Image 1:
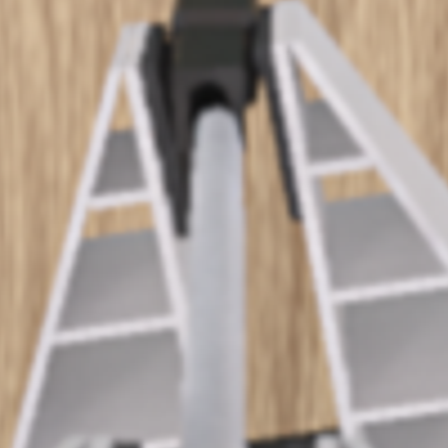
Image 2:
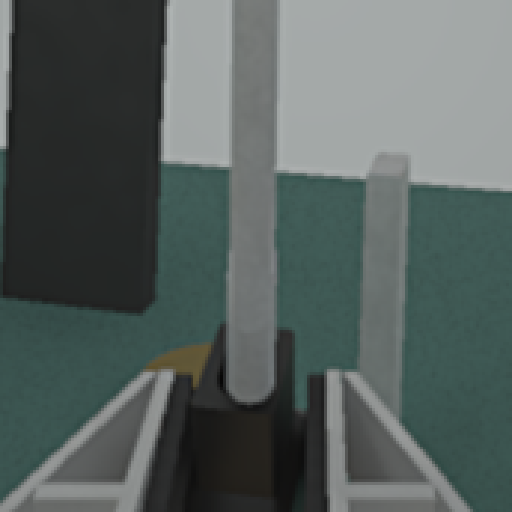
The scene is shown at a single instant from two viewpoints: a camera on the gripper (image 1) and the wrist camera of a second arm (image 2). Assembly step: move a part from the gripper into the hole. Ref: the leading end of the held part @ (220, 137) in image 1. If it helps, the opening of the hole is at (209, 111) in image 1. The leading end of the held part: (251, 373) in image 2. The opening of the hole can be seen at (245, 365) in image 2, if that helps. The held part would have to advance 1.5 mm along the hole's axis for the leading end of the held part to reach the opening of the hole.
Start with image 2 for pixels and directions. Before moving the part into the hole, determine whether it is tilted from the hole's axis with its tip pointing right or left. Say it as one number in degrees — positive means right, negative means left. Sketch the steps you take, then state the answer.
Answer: Tip at (251, 373)
30 mm back along its center line: (255, 87)
If it were straight, that would be at (240, 88)
The difference has a component of 15.3 px right
At about 11.71 px/mm, that's 15.3 / 11.71 = 1.3 mm
Its tail end leans asin(1.3 / 30) = 2° that way, so its tip points left
So: -2
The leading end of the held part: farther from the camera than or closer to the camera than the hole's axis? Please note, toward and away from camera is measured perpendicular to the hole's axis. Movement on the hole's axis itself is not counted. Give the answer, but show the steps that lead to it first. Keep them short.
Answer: Image 2: tip at (251, 373), hole at (245, 365)
Image 1: tip at (220, 137), hole at (209, 111)
Let g be the gap along the axis, d the offset away from image 2's camera, and s the offset to the right in image 2
s ≈ 0.5 mm
In image 2 it looks -0.8 mm out along the axis: 0.74 g + 0.67 d = -0.8
In image 1 it looks 2.8 mm out along the axis: 0.54 g - 0.78 d - 0.32 s = 2.8
Solving: g = 1.4 mm, d = -2.8 mm
So: closer
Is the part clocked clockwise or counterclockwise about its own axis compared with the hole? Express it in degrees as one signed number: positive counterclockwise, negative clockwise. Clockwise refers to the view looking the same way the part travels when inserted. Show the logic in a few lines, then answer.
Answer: Across its tip, its midline runs from (228, 373) to (273, 373)
Matched to the hole, that would run from (229, 370) to (273, 376)
So it's rolled about 10° counterclockwise
So: 10
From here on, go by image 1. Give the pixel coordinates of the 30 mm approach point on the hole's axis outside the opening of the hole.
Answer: (189, 289)
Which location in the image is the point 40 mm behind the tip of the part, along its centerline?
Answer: (214, 400)
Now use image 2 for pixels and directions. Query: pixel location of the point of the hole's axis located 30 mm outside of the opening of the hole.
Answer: (234, 91)
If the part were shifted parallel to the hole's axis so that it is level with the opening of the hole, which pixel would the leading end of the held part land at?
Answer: (251, 386)
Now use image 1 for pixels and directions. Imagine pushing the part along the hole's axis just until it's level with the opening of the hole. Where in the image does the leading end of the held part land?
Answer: (220, 129)
